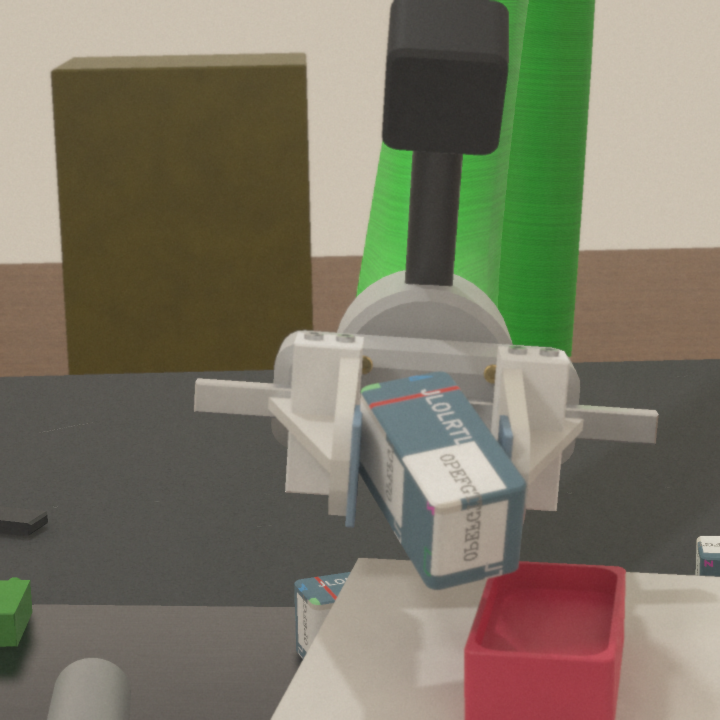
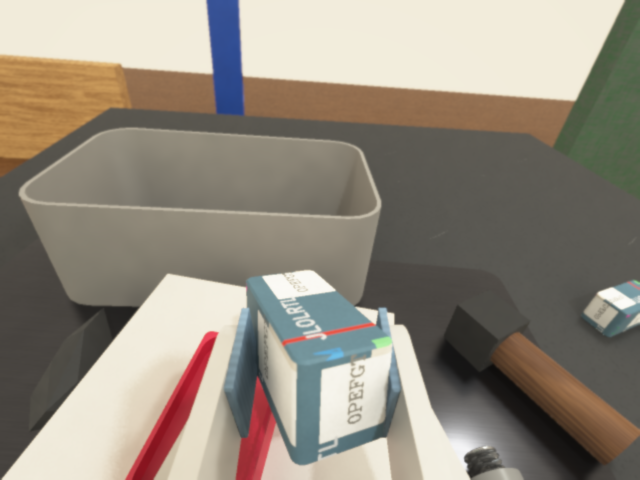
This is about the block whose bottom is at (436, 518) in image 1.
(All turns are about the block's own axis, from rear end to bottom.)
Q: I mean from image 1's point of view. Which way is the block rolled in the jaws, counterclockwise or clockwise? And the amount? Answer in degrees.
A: counterclockwise, 23 degrees

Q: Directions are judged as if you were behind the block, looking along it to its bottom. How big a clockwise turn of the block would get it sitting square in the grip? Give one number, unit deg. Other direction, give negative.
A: 23
